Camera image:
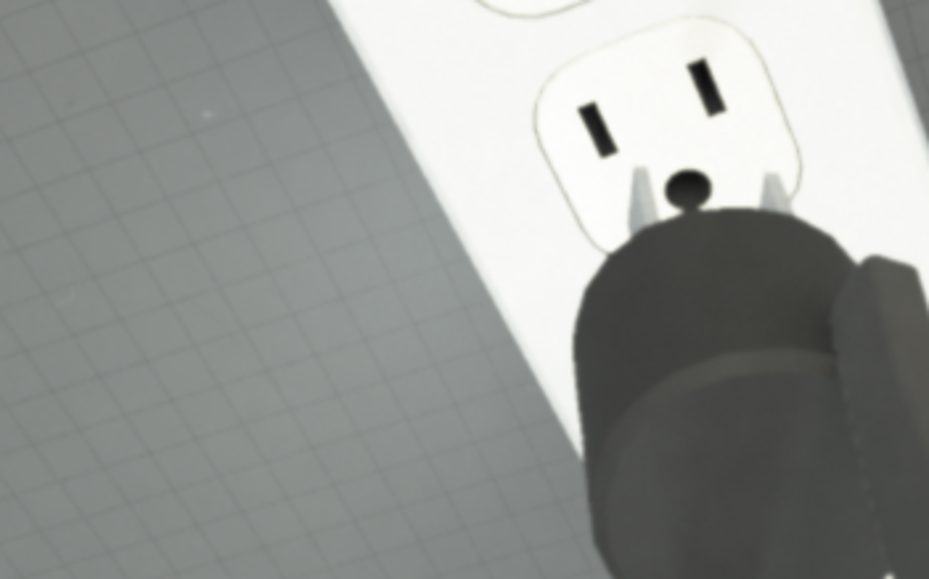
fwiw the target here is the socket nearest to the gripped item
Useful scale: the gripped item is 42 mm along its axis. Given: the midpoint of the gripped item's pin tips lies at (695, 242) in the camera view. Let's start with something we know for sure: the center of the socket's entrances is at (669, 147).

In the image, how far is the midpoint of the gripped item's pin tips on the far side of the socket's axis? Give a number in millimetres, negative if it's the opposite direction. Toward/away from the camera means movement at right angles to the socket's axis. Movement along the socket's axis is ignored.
-1.6
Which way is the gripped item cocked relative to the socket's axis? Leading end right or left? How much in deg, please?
left, 3°
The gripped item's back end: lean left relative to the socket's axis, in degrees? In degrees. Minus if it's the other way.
-3
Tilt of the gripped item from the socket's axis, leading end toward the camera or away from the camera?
away
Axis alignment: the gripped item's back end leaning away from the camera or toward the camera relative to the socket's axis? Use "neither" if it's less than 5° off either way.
neither
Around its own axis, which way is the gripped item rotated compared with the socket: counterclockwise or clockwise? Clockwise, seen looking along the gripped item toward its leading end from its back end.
clockwise
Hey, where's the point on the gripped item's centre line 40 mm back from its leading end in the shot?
(760, 489)
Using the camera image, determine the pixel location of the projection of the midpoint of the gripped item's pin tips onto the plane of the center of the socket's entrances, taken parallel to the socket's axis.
(678, 133)
